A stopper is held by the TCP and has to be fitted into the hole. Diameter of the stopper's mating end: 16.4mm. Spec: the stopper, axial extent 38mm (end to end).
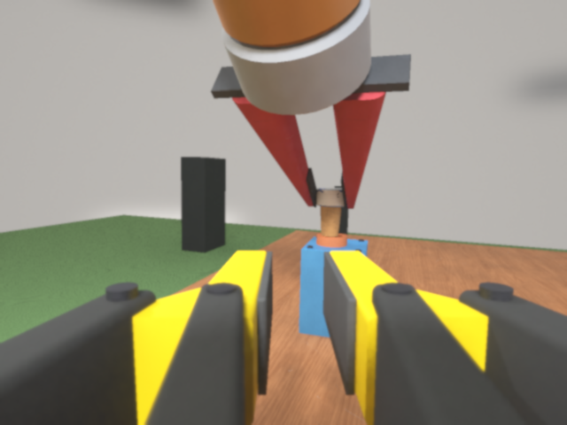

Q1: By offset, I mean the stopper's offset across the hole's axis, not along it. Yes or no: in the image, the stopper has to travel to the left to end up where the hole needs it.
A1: No

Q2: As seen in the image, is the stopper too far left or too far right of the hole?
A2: Too far left

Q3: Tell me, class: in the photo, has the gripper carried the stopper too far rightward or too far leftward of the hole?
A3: It has carried it too far leftward.
